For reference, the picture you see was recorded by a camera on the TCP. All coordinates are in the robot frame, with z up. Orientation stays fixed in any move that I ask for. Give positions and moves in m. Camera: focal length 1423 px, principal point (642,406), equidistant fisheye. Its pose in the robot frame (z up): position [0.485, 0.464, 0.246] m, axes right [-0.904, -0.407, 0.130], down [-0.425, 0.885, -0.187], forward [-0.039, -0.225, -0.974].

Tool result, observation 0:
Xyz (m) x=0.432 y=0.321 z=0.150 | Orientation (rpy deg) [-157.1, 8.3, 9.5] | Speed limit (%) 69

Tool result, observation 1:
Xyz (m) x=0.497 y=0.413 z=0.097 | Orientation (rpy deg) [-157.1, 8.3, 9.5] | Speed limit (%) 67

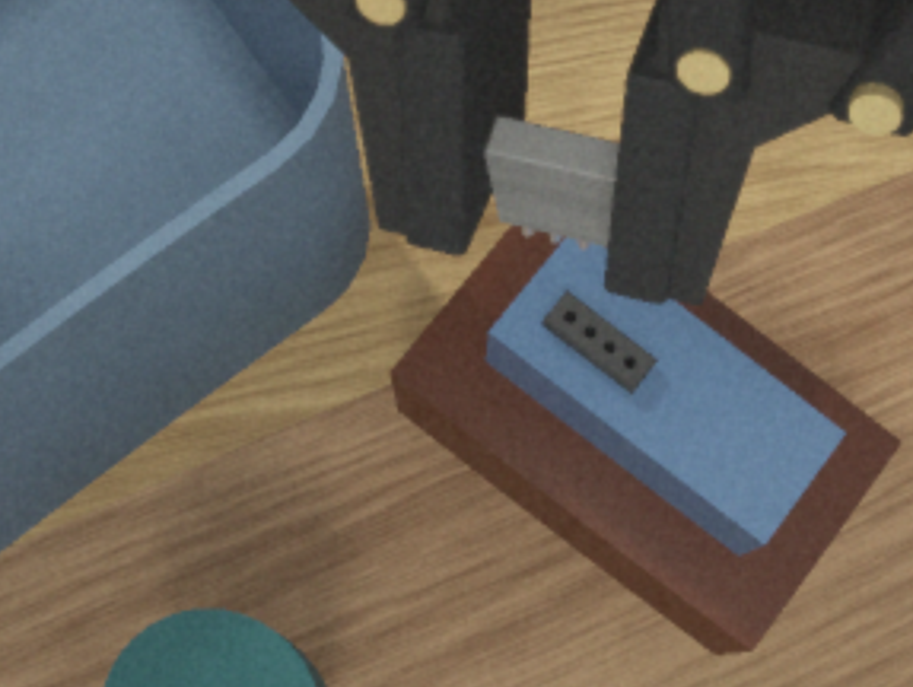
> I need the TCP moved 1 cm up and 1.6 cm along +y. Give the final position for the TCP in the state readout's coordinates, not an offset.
x=0.497 y=0.429 z=0.107

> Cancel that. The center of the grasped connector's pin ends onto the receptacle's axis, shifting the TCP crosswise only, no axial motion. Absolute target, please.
x=0.489 y=0.415 z=0.097

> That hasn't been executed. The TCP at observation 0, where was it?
x=0.432 y=0.321 z=0.150

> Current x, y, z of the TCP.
x=0.497 y=0.413 z=0.097
